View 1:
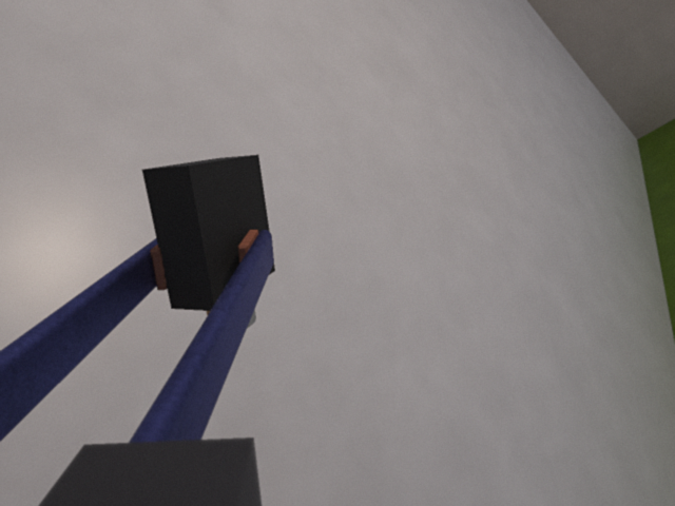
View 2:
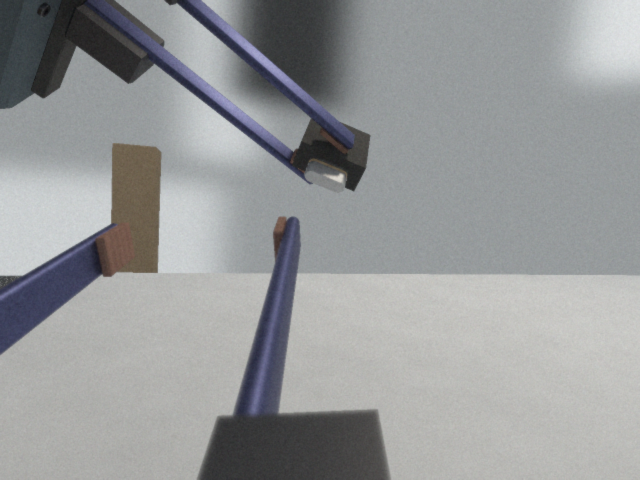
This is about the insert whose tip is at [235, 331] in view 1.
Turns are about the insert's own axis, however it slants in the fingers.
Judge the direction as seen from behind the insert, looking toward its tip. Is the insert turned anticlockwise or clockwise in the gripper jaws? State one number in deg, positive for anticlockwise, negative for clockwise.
-20
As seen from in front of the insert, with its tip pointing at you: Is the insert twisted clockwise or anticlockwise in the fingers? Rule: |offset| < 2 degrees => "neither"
Anticlockwise
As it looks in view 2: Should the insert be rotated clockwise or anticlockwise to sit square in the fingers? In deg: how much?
Clockwise, 20 degrees
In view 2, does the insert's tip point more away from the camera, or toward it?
Toward
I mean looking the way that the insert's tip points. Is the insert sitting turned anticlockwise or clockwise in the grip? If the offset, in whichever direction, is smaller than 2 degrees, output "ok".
Clockwise
